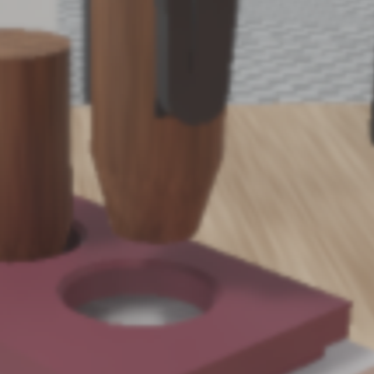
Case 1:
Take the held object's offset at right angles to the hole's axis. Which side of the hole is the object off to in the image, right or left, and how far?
Right, 2.4 mm
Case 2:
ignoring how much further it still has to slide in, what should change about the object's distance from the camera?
make it closer
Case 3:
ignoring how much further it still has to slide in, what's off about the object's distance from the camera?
it's too far
